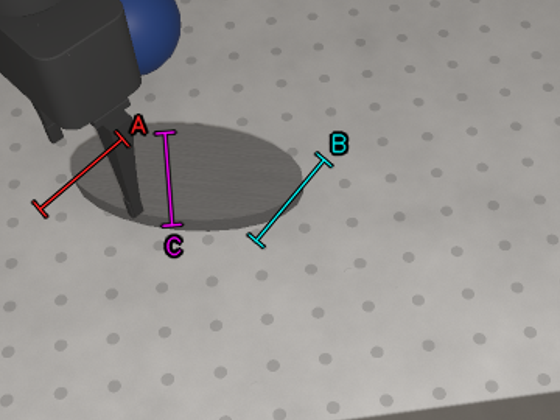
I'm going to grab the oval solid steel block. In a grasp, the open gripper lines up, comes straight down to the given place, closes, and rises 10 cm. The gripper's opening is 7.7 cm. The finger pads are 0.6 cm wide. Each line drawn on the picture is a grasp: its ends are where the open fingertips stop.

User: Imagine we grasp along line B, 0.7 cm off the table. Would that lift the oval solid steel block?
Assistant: No.
